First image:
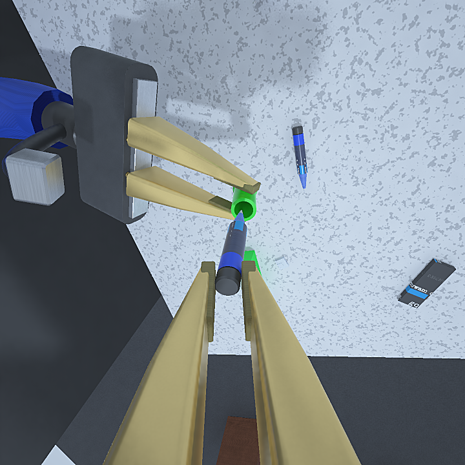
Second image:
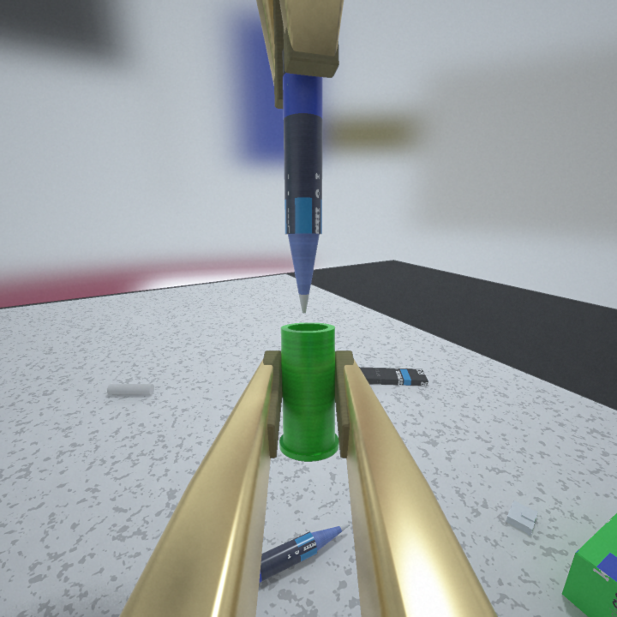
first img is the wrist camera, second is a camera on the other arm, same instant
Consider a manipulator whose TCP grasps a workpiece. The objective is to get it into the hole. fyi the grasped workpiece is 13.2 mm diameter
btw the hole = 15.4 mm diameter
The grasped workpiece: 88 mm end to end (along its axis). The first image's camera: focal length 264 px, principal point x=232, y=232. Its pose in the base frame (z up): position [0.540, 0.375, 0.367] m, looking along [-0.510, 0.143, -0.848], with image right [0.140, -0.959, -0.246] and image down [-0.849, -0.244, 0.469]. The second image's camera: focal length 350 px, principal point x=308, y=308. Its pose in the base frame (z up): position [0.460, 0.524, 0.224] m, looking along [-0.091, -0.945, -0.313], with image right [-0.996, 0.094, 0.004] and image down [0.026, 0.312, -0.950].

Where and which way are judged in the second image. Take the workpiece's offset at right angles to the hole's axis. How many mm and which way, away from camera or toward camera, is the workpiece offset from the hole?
2.1 mm toward the camera.
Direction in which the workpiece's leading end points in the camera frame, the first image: [0.11, -0.50, 0.86]
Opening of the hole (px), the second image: x=307, y=327
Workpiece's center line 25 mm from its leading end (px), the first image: x=238, y=226
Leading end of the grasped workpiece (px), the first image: x=241, y=211
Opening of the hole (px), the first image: x=243, y=210
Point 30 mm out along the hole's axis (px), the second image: x=306, y=246
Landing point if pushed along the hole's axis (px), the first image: x=241, y=207
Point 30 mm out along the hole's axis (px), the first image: x=242, y=228
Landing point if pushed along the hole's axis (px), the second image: x=304, y=328
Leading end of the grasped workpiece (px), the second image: x=304, y=313

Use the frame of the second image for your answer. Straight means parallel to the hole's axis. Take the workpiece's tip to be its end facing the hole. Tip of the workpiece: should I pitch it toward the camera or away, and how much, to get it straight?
Toward, 3°

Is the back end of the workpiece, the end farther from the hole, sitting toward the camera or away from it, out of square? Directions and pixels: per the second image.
Toward the camera
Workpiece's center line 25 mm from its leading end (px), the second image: x=303, y=244

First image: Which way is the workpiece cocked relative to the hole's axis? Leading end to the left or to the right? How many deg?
3° right

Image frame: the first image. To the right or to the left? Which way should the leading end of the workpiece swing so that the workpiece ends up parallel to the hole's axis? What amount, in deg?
3° left
